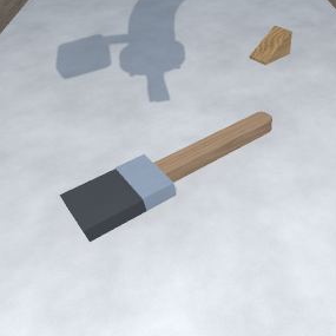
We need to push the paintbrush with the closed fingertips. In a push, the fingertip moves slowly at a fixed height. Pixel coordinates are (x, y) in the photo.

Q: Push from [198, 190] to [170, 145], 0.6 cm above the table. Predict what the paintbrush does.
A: It slides, and turns counterclockwise by about 30° (seen from above).
